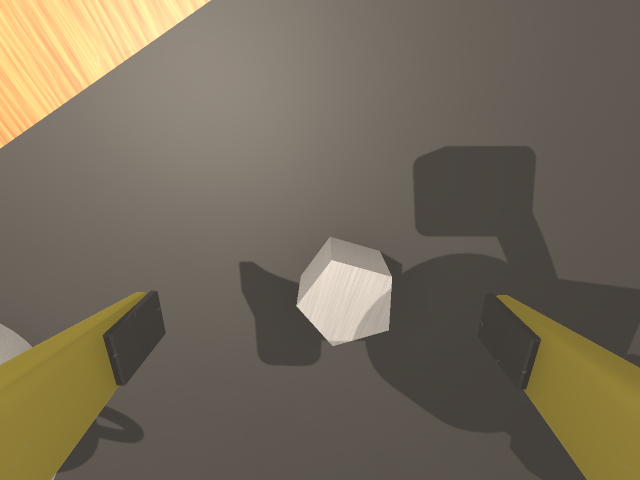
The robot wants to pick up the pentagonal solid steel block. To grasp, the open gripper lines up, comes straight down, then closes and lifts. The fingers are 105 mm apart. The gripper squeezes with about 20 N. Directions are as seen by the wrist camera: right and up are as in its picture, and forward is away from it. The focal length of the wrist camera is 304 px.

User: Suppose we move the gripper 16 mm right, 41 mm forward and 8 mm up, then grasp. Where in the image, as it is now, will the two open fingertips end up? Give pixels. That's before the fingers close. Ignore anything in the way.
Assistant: [241, 274] and [467, 276]

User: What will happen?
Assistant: It's held firmly, and lifts cleanly.

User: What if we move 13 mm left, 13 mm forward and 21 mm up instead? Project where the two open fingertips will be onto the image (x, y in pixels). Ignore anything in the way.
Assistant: [145, 247] and [425, 249]
